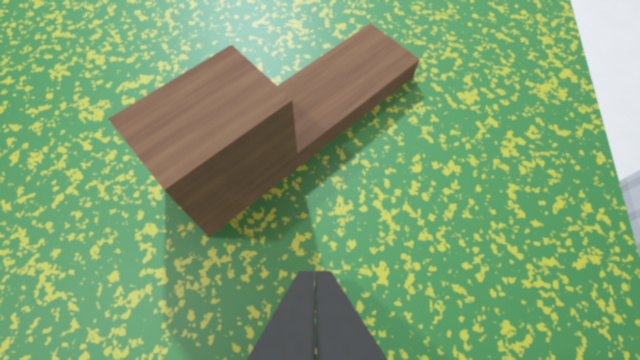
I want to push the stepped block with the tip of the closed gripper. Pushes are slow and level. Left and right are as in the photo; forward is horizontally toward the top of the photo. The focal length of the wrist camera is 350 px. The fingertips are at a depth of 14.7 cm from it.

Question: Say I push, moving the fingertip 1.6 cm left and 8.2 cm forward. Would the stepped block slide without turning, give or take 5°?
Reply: No

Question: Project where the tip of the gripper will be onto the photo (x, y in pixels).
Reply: [284, 116]

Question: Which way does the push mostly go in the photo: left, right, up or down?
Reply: up

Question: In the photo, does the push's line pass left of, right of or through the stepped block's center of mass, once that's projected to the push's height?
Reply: Right of it
